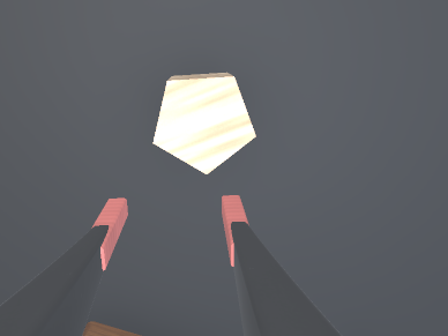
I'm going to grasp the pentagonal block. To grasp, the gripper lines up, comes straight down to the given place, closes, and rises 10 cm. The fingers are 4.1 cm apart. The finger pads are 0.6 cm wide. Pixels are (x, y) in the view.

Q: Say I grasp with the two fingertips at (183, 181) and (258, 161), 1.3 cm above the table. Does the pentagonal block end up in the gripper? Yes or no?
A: No
